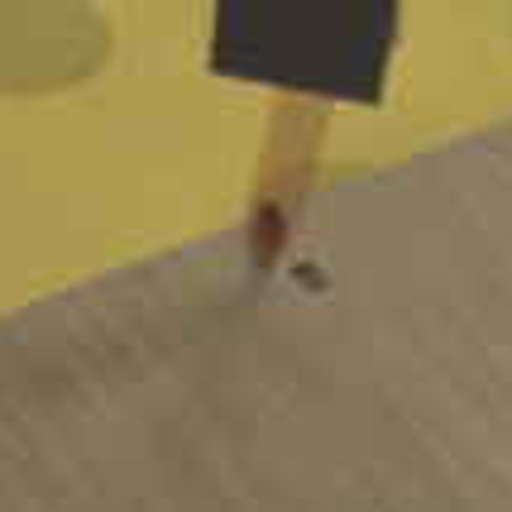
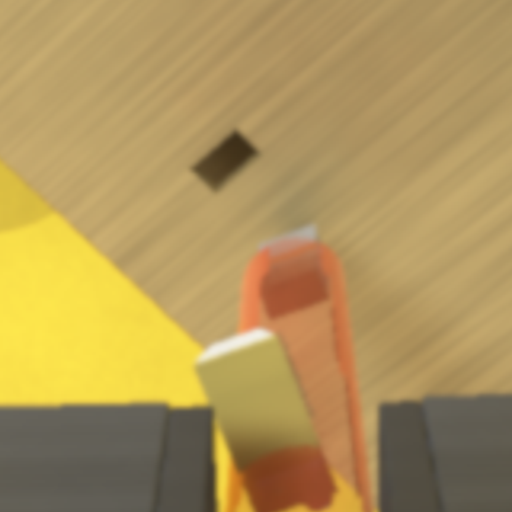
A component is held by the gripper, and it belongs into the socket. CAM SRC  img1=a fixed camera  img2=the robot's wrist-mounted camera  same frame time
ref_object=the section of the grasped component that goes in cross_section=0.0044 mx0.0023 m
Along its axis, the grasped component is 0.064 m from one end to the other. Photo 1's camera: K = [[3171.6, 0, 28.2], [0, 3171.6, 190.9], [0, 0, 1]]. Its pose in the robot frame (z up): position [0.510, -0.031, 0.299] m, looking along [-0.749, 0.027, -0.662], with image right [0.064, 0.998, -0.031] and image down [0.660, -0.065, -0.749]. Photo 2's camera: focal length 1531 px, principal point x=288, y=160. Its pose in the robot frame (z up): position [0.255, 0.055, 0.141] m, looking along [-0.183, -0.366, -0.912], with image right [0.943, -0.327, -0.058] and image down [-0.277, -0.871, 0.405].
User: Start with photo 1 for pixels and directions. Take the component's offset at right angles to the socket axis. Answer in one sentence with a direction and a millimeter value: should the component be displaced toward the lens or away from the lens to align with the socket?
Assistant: It should be displaced 3.9 mm away from the lens.
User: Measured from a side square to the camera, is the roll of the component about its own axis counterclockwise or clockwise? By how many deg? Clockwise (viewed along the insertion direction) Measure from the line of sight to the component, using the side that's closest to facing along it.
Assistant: Hard to tell from this view: probably between 3.0° counterclockwise and 49.0° counterclockwise. A closer look or another angle would help.
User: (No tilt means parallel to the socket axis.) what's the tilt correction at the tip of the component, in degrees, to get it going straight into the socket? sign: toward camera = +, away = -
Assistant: +5.5°
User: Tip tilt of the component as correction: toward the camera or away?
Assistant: As correction, the tip should be tilted 5.5° toward the camera.
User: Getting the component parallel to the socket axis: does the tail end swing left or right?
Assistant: Left
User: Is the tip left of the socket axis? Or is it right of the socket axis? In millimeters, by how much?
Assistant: Left, 6.8 mm
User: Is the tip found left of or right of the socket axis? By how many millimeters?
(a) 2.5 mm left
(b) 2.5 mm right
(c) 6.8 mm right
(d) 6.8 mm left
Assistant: d
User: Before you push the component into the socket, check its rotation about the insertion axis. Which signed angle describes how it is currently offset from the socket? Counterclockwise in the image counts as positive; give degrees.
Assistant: -22.4°
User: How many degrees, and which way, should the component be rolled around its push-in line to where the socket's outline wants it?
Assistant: 22.4° counterclockwise.
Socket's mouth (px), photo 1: x=308, y=277
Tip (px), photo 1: x=252, y=291
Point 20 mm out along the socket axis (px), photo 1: x=313, y=153
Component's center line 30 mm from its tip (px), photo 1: x=298, y=121
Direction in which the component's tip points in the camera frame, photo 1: [-0.12, 0.67, 0.73]
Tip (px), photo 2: x=292, y=239
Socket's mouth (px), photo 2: x=225, y=161
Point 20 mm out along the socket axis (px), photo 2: x=196, y=287
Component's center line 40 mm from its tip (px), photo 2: x=297, y=460
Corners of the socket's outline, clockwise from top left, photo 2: x=189, y=168, x=236, y=128, x=262, y=155, x=216, y=194
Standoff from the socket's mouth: 1.1 mm
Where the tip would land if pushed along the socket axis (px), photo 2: x=293, y=233
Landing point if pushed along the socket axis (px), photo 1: x=251, y=297
